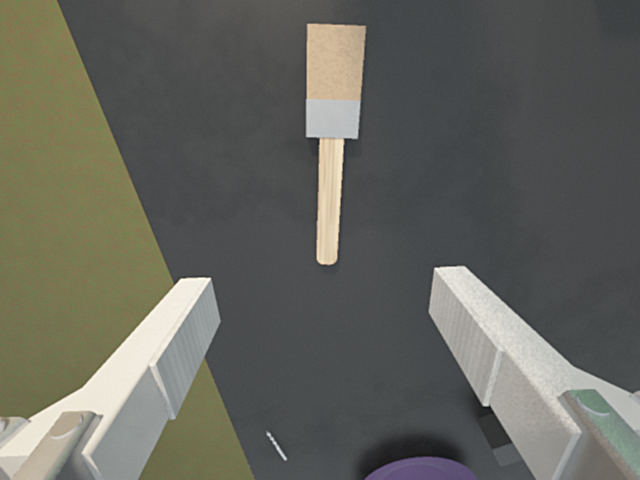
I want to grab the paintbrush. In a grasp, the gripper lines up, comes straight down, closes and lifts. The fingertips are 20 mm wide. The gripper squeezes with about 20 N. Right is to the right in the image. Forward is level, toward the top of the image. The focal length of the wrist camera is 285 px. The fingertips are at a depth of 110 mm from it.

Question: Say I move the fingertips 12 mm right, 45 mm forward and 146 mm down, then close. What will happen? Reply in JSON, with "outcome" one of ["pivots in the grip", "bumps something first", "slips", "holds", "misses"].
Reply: {"outcome": "holds"}
